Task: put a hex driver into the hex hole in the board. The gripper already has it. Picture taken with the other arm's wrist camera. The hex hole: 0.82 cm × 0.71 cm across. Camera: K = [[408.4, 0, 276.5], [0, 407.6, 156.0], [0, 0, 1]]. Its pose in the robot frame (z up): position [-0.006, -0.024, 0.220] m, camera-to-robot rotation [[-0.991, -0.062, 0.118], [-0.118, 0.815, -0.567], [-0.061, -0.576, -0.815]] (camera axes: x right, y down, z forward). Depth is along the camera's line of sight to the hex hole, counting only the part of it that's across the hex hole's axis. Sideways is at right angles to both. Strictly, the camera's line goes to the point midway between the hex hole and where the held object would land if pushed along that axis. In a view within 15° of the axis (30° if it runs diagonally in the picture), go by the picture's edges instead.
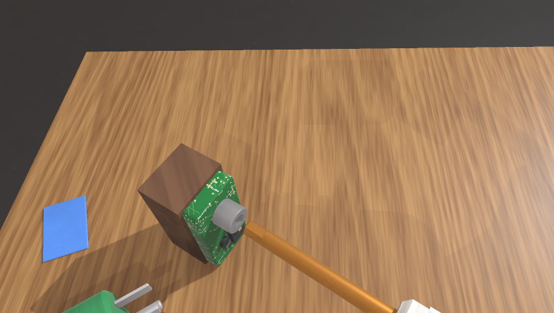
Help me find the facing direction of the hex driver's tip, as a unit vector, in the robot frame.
[0.88, -0.47, 0.00]

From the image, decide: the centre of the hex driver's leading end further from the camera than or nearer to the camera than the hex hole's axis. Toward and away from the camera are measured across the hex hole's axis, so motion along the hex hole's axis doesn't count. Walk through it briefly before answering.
Tip at [247, 226], hex hole at [238, 221]
Gap along the axis ≈ 6.3 mm
Pushed straight in, it lands at [236, 220]
Its miss has a component of 2.1 px nearer to the camera
Scale that way ≈ 0.77 px/mm
Offset = 2.1 / 0.77 = 2.7 mm
So: nearer

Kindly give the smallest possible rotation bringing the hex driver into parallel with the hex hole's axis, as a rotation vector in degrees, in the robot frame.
[0, 0, 2]

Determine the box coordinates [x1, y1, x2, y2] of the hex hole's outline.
[234, 214, 243, 227]

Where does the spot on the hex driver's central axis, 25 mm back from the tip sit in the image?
[292, 255]

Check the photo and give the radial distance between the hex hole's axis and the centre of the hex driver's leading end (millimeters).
2.8
